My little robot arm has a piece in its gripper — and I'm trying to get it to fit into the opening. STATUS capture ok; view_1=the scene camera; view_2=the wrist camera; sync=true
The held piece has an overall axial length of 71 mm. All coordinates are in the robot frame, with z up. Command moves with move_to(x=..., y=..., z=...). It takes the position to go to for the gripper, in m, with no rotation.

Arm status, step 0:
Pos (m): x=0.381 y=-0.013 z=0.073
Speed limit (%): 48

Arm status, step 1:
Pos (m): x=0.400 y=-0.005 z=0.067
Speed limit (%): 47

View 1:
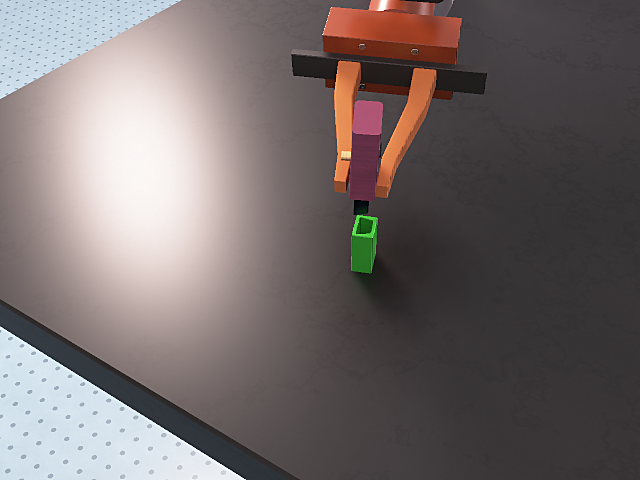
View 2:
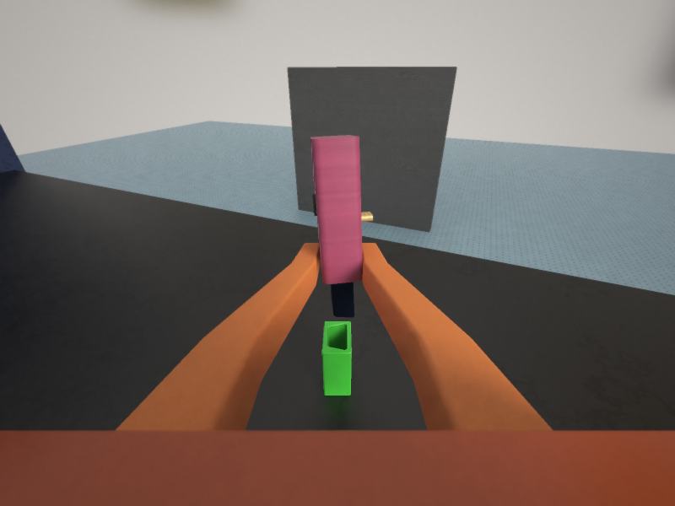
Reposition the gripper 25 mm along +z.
move_to(x=0.400, y=-0.005, z=0.092)
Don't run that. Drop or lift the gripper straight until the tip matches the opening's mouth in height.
move_to(x=0.400, y=-0.005, z=0.051)
